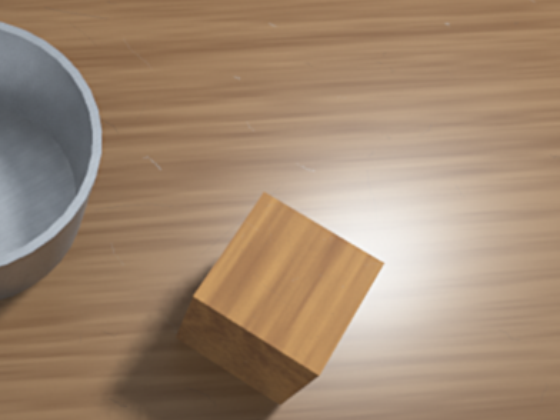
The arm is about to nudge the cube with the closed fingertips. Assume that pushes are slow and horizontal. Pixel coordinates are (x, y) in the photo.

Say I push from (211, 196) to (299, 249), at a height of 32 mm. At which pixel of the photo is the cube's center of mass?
(272, 302)

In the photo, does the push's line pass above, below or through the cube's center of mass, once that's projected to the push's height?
Above it

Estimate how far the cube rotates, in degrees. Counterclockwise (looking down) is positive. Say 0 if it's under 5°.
-29
